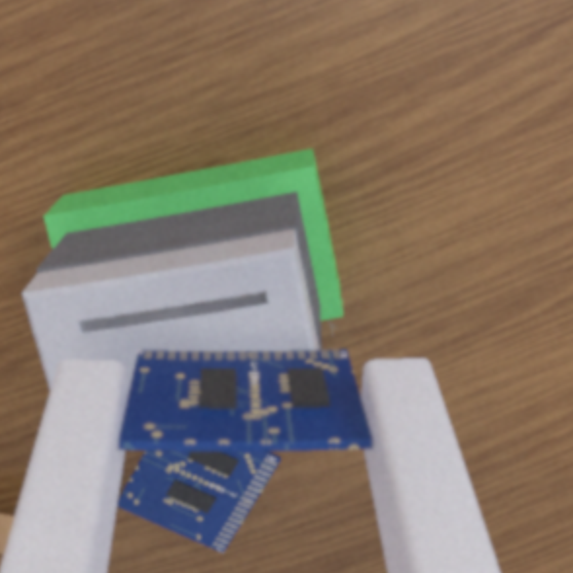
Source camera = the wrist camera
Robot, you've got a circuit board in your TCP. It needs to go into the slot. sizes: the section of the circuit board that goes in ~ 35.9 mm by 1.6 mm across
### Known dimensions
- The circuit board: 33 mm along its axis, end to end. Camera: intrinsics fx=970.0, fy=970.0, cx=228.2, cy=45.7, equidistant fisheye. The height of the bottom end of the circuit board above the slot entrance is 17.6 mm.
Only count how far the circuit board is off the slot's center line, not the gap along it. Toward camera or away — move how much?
3.4 mm away from the camera.
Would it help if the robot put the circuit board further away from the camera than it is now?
Yes
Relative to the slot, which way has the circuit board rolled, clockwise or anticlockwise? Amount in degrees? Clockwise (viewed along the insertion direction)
12° clockwise
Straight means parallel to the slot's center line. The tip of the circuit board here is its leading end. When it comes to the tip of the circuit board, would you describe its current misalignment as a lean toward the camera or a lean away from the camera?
Away
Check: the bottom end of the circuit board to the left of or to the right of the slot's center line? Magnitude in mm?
14.2 mm right
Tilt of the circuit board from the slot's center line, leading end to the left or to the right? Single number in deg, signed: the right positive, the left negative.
-4
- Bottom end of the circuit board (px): (242, 354)
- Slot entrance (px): (171, 314)
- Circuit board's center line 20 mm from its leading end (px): (244, 405)
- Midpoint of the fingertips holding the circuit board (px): (244, 396)
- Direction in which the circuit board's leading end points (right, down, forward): [0.00, -0.09, 1.00]
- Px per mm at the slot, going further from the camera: 4.8
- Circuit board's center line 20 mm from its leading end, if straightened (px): (234, 407)
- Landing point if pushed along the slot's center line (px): (248, 316)
